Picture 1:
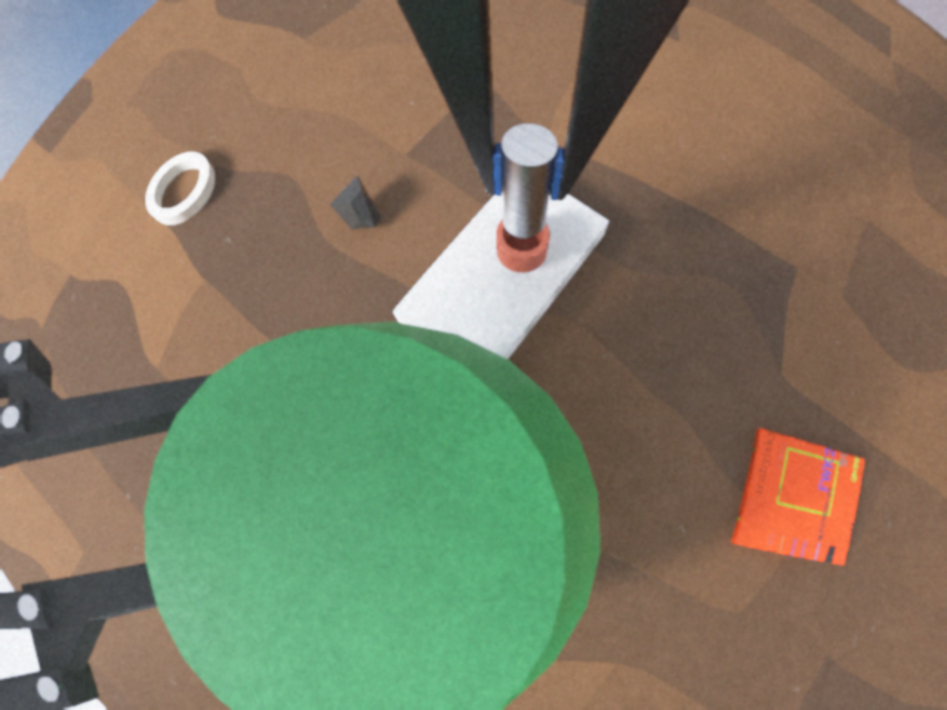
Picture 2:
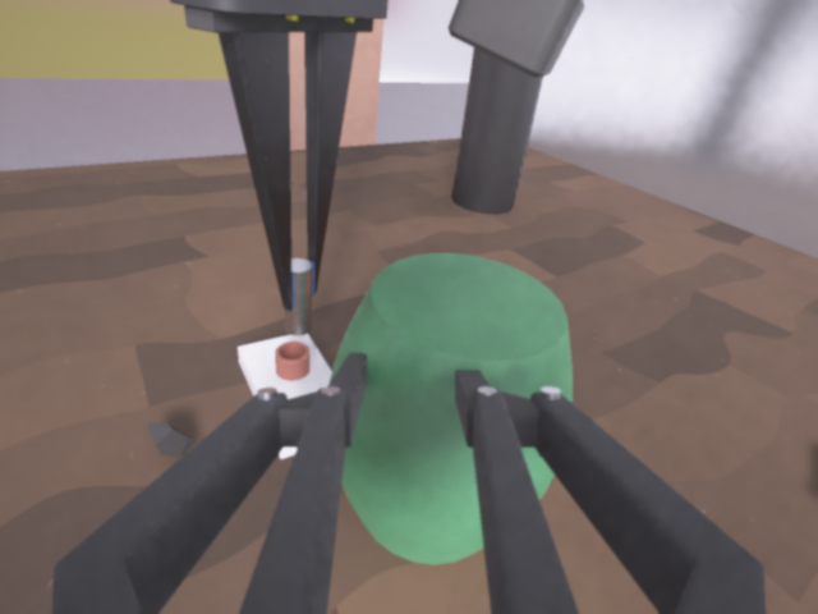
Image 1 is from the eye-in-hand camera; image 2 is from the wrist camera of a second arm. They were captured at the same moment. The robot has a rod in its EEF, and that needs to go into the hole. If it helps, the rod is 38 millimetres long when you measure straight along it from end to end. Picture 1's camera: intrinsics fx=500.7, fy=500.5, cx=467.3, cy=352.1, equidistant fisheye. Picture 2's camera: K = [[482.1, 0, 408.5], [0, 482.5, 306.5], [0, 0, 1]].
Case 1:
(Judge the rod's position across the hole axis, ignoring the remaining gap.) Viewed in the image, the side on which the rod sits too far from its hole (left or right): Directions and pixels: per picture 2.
Right
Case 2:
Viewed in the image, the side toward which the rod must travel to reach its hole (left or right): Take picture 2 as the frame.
Left
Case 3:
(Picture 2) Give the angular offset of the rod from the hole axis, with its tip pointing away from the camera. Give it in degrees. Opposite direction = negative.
0
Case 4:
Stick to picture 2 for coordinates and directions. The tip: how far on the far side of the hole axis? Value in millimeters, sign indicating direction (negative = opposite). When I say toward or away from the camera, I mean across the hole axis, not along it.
-3
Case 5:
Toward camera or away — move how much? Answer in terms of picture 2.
3 mm away from the camera.
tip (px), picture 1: x=524, y=218
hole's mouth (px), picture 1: x=522, y=233
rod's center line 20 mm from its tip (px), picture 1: x=527, y=183
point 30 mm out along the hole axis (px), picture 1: x=526, y=185
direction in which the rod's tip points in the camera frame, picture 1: [0.07, 0.26, 0.96]
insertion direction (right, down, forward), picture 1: [0.07, 0.26, 0.96]
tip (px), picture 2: x=298, y=328
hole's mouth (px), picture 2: x=292, y=351
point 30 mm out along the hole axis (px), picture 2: x=291, y=305
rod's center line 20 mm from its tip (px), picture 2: x=297, y=296
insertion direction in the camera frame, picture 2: [-0.11, 0.83, 0.54]
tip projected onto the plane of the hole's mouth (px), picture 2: x=298, y=353
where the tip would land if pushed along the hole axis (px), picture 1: x=522, y=243
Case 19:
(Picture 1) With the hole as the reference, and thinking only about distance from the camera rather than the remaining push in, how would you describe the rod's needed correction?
Further from the camera
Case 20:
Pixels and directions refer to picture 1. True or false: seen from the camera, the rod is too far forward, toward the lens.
True
